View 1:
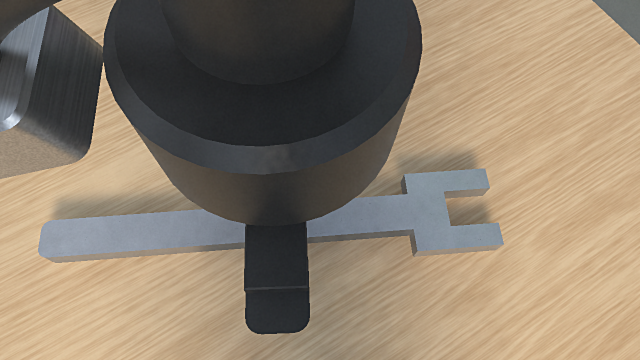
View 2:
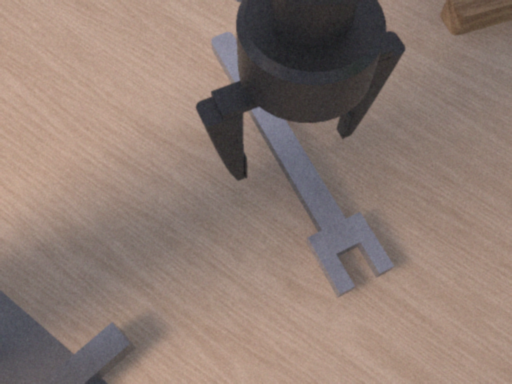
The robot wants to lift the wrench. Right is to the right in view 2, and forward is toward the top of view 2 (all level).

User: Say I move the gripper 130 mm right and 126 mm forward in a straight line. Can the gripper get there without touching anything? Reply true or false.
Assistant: false
